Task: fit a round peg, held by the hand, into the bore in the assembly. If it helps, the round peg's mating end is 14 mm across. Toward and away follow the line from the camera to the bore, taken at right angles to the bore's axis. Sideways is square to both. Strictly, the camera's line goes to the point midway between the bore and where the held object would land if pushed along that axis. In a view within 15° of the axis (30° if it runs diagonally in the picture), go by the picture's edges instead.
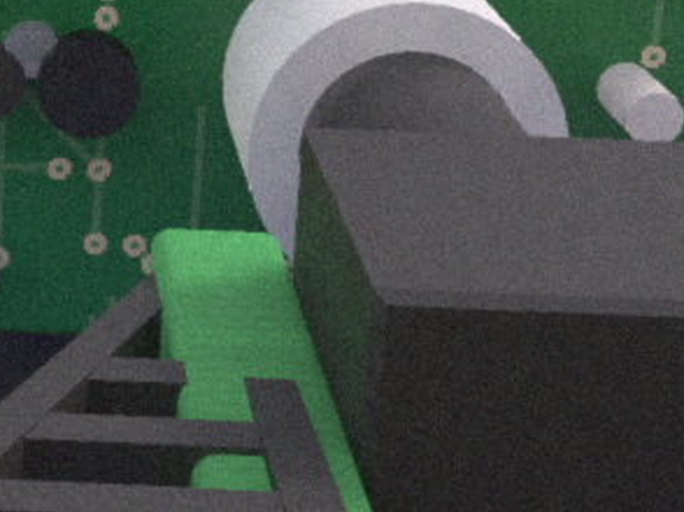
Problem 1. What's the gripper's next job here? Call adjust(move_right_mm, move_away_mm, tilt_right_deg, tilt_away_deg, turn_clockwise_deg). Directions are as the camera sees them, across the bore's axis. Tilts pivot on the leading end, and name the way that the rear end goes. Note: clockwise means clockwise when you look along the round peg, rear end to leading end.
adjust(0.0, 0.0, 0, 0, 0)
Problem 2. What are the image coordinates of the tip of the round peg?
[414, 166]
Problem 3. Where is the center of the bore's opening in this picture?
[407, 155]
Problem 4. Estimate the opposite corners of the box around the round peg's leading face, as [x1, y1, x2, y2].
[306, 64, 523, 266]
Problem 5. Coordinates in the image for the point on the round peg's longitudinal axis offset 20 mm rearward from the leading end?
[487, 292]
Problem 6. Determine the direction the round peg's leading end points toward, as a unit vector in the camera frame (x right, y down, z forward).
[0.05, -0.24, 0.97]
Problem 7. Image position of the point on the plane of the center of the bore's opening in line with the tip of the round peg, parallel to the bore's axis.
[408, 155]
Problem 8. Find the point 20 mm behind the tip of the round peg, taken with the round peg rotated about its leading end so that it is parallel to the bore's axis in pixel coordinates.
[487, 291]
